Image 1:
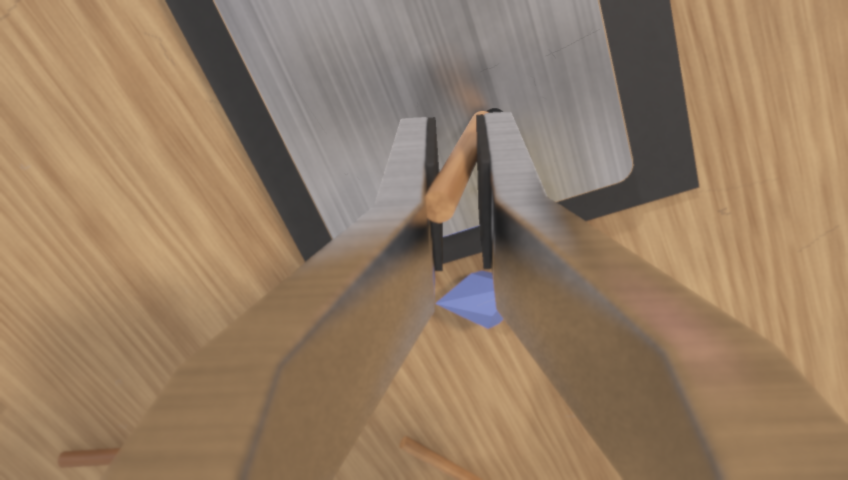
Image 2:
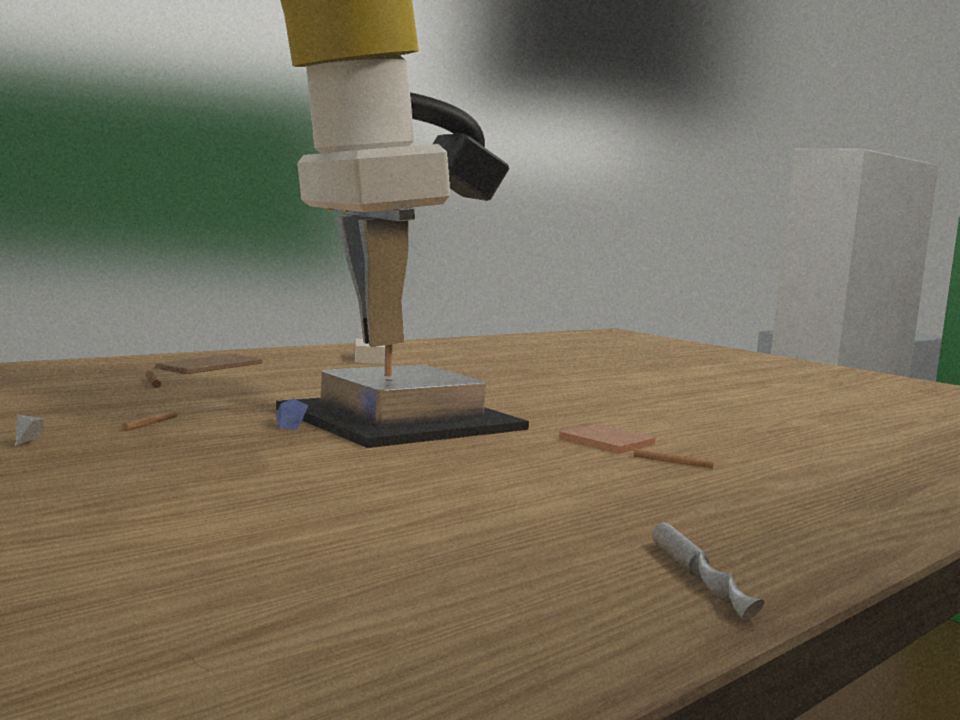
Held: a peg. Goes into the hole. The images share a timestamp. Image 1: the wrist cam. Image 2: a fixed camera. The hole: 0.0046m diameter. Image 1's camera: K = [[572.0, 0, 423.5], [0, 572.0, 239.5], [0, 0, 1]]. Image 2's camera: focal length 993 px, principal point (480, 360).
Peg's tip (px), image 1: (482, 122)
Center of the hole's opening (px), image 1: (494, 119)
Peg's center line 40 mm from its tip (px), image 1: (441, 201)
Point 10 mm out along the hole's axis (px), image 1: (498, 135)
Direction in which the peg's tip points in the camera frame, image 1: [0.22, -0.44, 0.87]
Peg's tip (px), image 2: (387, 376)
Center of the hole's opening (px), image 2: (388, 380)
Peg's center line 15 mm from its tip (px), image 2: (388, 350)
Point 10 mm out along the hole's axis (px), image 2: (389, 362)
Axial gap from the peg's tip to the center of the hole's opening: 2 mm
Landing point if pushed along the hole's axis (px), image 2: (387, 379)
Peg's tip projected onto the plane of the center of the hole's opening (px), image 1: (482, 119)

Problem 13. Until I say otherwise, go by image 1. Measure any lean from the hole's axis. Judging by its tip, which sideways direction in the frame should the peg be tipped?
Left

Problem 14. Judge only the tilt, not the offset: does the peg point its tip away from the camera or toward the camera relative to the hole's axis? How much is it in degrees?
Away, 4°

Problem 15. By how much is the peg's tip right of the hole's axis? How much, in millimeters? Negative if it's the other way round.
-2

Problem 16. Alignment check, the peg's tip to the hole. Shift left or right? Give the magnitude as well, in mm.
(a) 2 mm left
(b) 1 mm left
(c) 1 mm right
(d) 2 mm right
d
